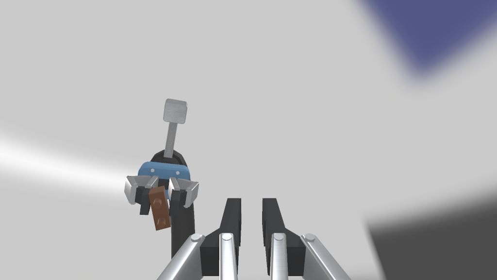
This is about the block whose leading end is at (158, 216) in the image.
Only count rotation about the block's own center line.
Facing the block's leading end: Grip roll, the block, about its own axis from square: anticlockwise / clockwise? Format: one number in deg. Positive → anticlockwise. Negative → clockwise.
18
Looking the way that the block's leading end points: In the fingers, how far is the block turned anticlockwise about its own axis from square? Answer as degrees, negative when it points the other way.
-18
